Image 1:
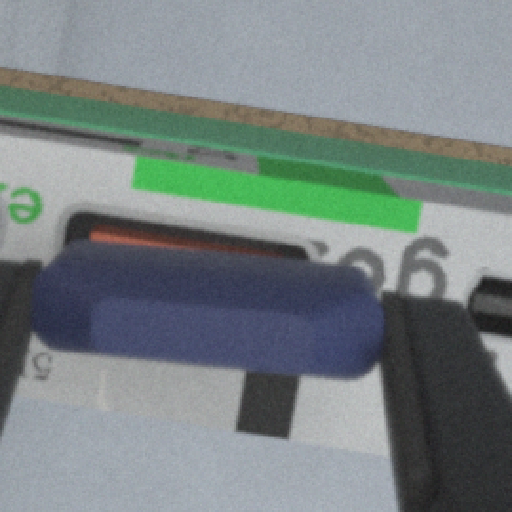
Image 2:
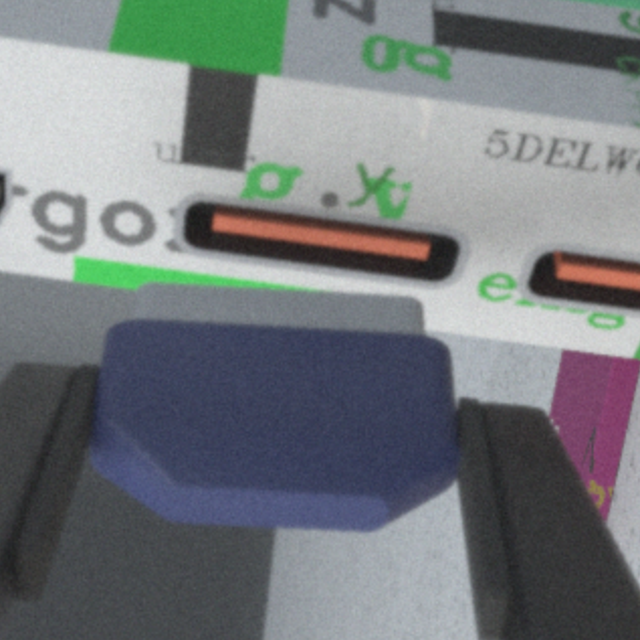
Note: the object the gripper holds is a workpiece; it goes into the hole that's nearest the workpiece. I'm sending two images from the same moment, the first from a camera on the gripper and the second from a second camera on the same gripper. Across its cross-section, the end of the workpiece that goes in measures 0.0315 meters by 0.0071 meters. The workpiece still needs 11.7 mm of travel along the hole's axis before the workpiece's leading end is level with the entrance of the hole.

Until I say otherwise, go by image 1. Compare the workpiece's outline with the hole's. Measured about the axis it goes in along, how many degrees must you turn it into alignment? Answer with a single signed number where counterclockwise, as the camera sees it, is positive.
-4 degrees
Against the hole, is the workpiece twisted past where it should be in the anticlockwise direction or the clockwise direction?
anticlockwise
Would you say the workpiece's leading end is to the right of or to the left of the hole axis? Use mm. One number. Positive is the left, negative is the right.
-4.1
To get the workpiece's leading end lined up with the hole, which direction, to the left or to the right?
Left
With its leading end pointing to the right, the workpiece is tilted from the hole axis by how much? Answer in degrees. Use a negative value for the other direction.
2
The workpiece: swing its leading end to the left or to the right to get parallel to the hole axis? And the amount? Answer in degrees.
2° left
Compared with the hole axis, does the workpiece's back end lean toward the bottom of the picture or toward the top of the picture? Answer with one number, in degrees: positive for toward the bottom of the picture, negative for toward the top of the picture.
0
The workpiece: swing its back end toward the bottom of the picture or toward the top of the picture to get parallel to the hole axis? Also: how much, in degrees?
0°
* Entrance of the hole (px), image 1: [186, 256]
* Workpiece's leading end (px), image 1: [216, 280]
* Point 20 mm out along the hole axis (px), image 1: [179, 290]
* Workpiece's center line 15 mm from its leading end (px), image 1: [208, 308]
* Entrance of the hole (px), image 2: [320, 242]
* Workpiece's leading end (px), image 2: [278, 309]
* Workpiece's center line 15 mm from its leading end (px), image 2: [275, 415]
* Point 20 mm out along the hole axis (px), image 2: [312, 370]
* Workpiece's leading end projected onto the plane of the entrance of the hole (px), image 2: [285, 237]
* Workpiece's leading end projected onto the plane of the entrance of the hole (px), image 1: [218, 261]
